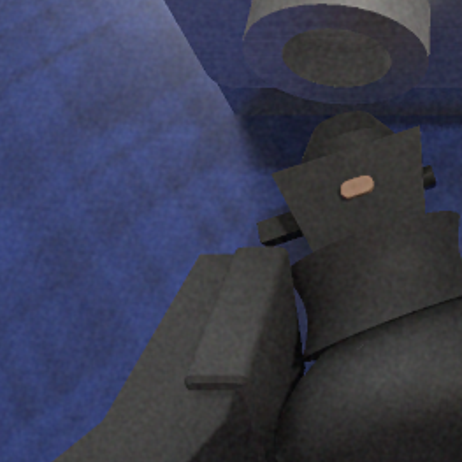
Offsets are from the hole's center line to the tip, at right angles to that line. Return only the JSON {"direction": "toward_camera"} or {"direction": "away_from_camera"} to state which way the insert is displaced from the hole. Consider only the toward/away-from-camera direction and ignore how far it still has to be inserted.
{"direction": "away_from_camera"}
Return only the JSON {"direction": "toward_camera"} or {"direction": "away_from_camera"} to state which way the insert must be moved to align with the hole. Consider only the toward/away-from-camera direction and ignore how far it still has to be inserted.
{"direction": "toward_camera"}
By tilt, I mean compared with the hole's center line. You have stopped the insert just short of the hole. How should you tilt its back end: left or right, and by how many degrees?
Left, 20°
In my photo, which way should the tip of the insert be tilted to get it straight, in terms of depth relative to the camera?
Away from the camera
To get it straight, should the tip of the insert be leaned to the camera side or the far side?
Lean it 4° to the far side.
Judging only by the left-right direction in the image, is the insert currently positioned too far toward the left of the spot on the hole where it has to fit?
No
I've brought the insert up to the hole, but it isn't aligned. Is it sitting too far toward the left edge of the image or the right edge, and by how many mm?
The right edge, 2 mm
